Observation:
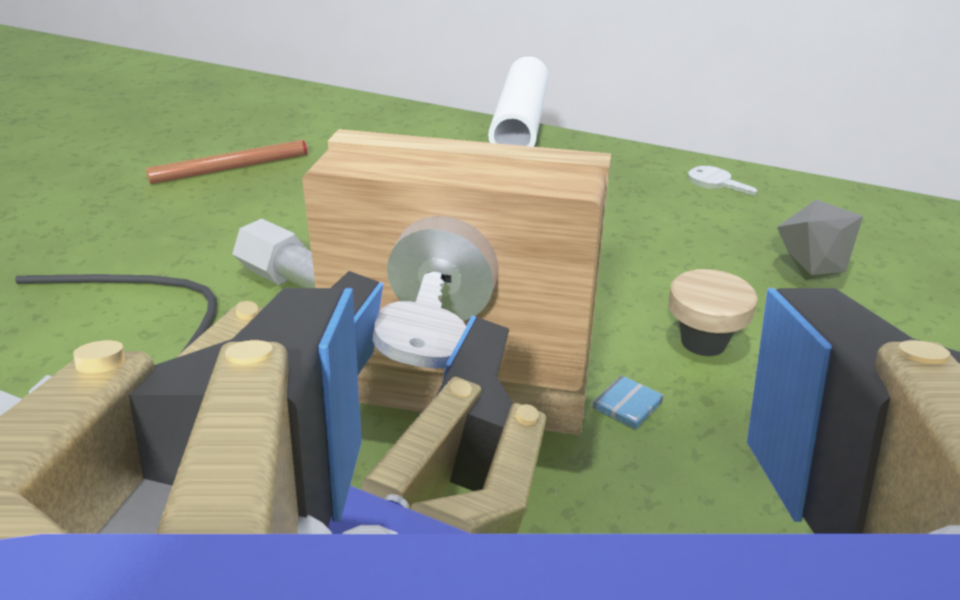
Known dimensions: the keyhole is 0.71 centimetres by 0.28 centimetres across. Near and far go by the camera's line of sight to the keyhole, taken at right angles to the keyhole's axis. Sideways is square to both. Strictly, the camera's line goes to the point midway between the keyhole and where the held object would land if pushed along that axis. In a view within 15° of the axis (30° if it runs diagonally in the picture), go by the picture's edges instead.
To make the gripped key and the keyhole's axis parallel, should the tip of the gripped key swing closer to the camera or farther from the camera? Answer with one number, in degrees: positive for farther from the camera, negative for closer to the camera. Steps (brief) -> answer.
If it were straight, the gripped key would be seen about 35° from end-on
It's seen about 30° from end-on
Its back end leans 35 - 30 = 5° closer to the camera, so its tip points farther from the camera
Answer: -5

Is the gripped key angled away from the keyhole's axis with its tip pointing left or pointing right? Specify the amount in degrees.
Left, 5°

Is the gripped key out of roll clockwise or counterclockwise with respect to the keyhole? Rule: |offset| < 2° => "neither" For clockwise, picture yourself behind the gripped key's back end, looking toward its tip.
Clockwise

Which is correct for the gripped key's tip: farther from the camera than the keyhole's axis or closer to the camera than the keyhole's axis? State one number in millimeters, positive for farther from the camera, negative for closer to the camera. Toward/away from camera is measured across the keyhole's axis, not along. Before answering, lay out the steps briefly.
Tip at (436, 276), keyhole at (439, 277)
Gap along the axis ≈ 2.0 mm
Pushed straight in, it lands at (438, 272)
Its miss has a component of 4.3 px closer to the camera
Scale that way ≈ 2.88 px/mm
Offset = 4.3 / 2.88 = 1.5 mm
Answer: -1.5

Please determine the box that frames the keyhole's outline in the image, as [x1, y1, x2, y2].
[427, 272, 451, 283]

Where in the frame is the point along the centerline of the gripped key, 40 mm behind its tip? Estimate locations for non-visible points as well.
(414, 355)

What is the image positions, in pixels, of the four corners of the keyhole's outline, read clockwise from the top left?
(427, 272), (451, 275), (451, 283), (427, 280)

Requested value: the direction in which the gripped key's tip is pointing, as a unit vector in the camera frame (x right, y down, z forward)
[0.09, -0.50, 0.86]

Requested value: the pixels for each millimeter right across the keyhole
3.5

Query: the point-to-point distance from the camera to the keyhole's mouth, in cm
23.1 cm

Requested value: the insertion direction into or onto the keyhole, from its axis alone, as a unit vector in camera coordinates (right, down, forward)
[0.20, -0.54, 0.82]

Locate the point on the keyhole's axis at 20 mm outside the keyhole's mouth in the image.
(421, 316)

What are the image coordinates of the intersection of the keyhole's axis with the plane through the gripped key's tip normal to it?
(437, 281)

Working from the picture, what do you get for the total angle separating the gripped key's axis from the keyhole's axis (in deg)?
7°
